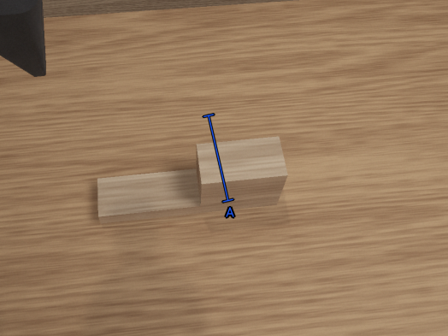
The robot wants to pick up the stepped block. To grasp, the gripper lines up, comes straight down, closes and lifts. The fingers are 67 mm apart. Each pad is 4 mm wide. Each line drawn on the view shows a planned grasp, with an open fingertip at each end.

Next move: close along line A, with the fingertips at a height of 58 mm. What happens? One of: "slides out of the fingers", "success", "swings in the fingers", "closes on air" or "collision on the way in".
closes on air
